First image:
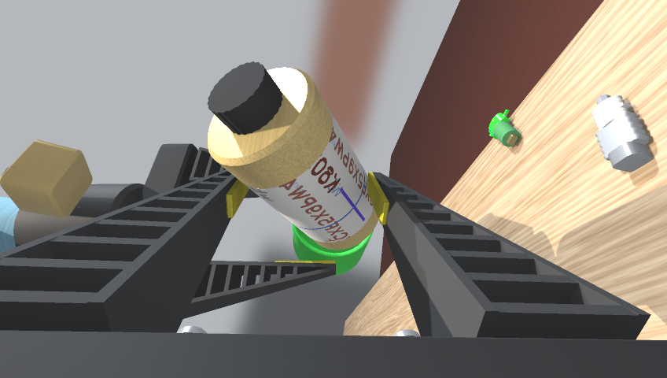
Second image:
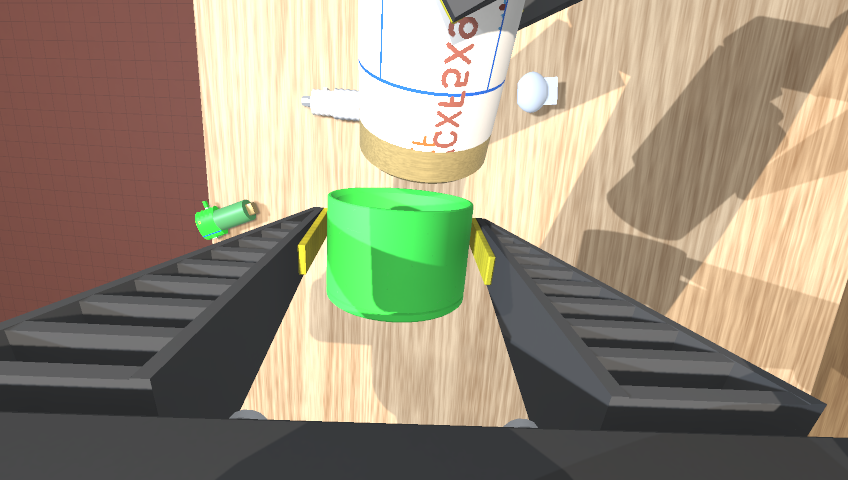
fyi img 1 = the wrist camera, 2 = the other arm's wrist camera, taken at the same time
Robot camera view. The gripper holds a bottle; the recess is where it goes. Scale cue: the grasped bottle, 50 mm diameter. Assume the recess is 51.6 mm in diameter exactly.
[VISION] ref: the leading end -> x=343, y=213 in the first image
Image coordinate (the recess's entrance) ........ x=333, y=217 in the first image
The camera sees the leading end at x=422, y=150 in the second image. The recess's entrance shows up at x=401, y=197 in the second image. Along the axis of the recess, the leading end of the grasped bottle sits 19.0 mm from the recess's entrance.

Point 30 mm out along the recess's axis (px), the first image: x=338, y=193
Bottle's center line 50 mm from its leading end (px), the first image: x=306, y=170
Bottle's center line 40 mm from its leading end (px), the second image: x=435, y=42
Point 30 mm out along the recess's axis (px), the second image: x=406, y=119
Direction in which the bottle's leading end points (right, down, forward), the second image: [-0.11, 0.71, 0.70]
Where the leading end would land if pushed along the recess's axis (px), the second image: x=419, y=197
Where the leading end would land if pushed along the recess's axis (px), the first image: x=340, y=226
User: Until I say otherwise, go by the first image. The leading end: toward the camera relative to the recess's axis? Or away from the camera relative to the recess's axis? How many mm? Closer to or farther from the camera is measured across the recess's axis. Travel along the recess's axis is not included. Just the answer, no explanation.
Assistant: Toward, 6.3 mm
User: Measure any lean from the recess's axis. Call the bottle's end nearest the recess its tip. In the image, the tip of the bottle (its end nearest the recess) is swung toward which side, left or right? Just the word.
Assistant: right
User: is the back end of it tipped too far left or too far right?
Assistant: left
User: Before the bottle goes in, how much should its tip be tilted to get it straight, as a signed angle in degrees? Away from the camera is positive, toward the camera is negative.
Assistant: -7°
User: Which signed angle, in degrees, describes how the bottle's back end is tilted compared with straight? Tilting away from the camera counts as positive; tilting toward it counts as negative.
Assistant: -7°
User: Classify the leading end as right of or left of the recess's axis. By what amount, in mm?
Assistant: Right, 5.6 mm
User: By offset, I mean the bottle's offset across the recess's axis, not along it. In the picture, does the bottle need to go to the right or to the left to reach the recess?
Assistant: It needs to go to the left.
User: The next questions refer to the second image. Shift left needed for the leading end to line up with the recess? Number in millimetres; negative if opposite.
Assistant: 7.2
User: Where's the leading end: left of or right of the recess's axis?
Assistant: Right
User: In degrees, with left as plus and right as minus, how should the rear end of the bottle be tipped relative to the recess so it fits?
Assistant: +2°
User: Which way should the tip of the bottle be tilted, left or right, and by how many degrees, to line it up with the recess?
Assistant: Right, 2 degrees
